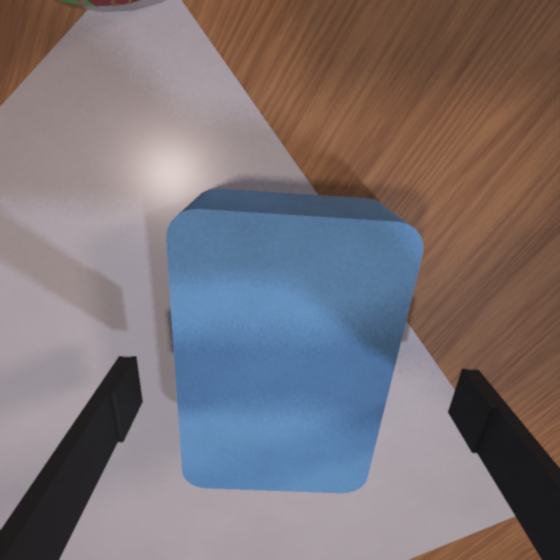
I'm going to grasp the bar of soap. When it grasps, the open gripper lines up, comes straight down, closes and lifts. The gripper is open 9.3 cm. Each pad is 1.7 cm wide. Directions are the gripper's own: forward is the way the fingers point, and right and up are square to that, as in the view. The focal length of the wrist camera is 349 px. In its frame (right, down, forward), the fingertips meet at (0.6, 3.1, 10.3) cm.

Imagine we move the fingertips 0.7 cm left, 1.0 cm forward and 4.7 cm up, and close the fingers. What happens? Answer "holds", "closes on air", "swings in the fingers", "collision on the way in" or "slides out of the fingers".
holds

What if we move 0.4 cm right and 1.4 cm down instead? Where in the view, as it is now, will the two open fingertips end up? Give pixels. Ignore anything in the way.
(157, 415) and (454, 424)

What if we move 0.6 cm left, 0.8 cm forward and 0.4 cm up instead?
(129, 350) and (428, 361)

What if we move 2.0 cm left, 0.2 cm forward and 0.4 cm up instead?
(72, 361) and (388, 373)

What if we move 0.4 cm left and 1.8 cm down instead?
(134, 425) and (427, 434)
